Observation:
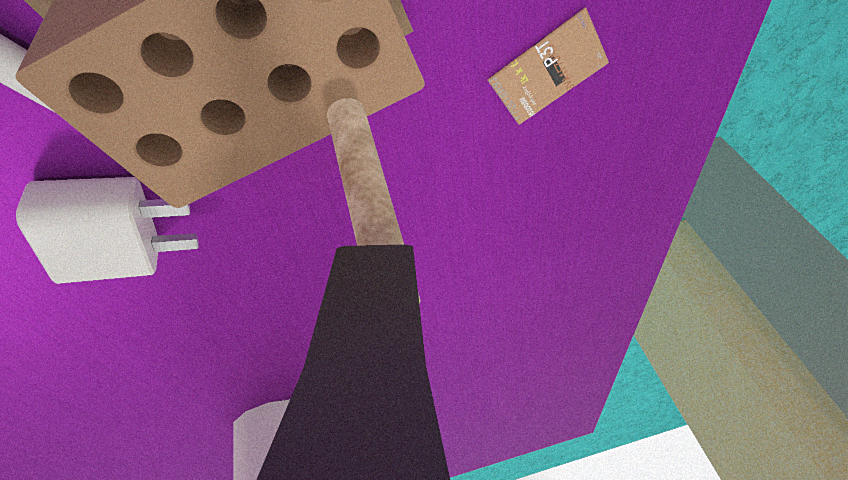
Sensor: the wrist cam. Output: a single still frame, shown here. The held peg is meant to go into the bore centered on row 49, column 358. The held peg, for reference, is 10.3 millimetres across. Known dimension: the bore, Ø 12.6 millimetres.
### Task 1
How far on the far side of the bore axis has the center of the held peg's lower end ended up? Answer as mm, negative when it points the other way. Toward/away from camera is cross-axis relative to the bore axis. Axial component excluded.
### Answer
+6.3

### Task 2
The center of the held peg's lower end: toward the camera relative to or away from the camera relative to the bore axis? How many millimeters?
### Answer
Away, 6.3 mm

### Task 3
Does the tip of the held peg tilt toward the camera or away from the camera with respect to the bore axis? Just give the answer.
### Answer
Toward

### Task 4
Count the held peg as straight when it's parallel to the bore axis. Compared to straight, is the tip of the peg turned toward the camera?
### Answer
Yes

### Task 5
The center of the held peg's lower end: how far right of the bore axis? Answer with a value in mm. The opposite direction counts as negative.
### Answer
-8.5

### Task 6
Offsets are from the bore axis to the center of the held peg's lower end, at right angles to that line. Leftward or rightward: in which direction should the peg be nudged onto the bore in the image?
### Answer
Rightward
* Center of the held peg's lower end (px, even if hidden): (345, 110)
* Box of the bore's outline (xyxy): [336, 28, 380, 69]
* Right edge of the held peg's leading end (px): (360, 106)
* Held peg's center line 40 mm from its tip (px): (376, 228)
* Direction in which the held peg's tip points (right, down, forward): [-0.26, -0.81, 0.52]
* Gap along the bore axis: 17.6 mm
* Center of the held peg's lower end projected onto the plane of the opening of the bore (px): (336, 76)
